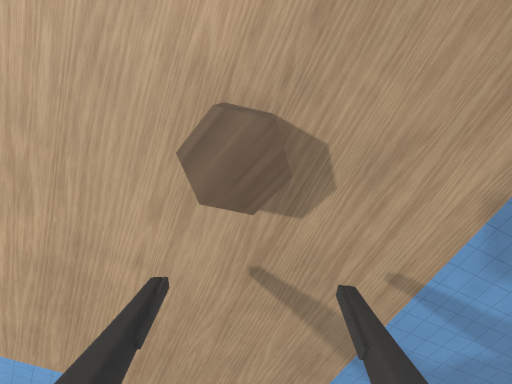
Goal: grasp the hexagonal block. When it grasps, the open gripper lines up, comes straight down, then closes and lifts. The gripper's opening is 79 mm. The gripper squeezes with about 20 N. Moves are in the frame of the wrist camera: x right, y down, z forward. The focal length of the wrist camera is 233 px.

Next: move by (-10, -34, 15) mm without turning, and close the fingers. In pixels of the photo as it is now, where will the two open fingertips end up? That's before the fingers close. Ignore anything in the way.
(161, 207) and (308, 214)

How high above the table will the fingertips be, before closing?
19 mm

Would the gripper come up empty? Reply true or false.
true

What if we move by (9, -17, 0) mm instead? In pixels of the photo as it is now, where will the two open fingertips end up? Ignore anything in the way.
(187, 246) and (354, 254)

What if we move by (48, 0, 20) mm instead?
(268, 267) and (409, 274)

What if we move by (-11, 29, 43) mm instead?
(176, 300) and (297, 306)
